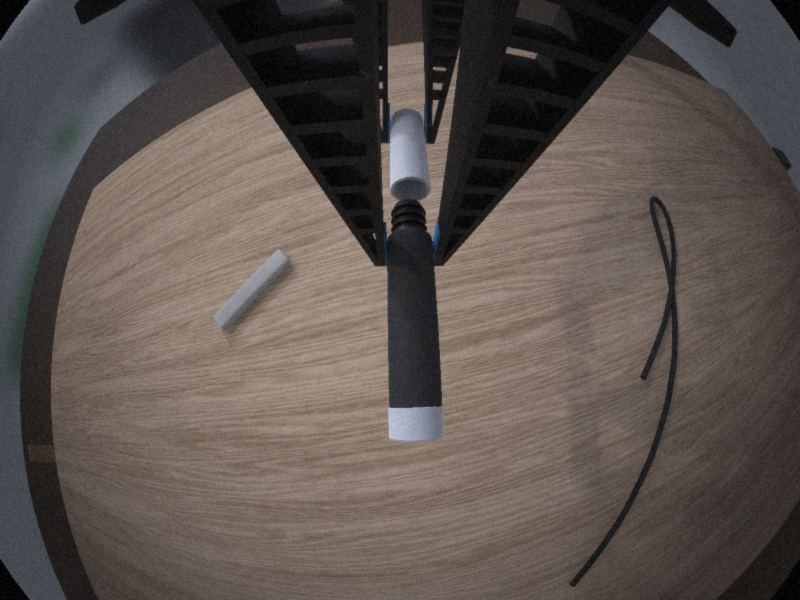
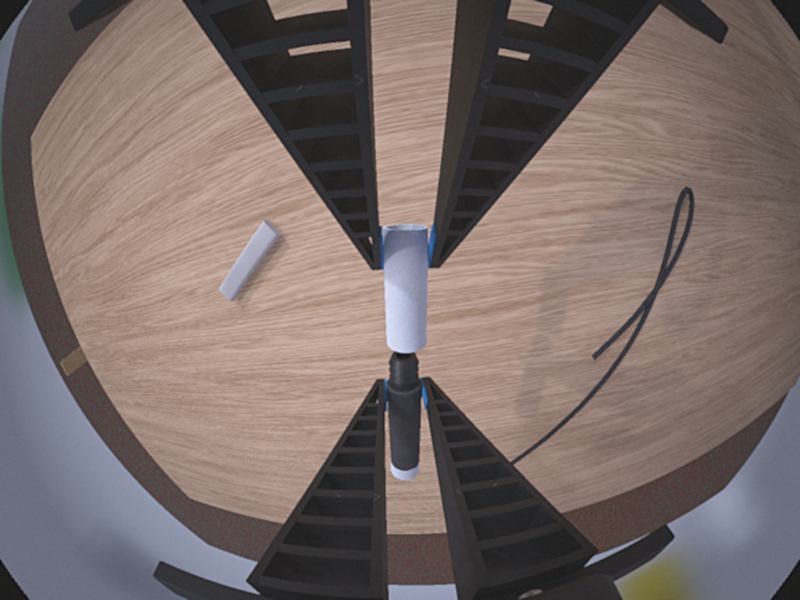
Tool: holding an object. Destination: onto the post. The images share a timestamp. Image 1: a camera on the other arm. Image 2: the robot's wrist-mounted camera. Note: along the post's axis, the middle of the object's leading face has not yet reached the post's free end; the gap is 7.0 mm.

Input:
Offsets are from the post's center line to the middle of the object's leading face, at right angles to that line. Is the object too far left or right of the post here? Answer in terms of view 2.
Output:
right
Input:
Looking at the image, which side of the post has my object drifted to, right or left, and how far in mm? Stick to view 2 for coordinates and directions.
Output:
Right, 1.3 mm
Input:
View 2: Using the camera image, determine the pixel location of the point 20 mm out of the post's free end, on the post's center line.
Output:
[403, 312]
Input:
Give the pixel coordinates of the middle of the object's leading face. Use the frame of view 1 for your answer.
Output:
[410, 190]
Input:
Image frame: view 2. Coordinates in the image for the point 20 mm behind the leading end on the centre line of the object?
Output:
[406, 297]
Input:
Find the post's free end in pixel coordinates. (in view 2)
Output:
[403, 355]
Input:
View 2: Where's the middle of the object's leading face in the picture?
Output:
[406, 342]
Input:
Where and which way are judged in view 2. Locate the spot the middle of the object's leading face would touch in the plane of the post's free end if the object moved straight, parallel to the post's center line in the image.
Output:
[406, 357]
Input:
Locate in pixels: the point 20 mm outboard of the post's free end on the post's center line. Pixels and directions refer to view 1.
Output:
[406, 170]
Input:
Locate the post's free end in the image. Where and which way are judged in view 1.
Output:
[408, 206]
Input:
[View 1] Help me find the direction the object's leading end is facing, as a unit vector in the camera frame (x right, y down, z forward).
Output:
[0.02, 0.94, -0.33]
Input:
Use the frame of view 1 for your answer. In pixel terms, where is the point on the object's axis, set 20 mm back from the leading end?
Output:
[408, 156]
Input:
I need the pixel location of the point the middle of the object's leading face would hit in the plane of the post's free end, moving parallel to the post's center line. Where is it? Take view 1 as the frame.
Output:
[411, 204]
